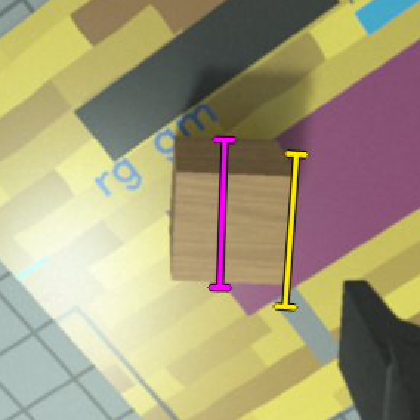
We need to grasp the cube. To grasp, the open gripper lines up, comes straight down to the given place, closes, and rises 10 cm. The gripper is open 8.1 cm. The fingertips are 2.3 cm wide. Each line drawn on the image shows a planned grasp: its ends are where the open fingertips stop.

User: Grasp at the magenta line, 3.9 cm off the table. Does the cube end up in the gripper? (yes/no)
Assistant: yes
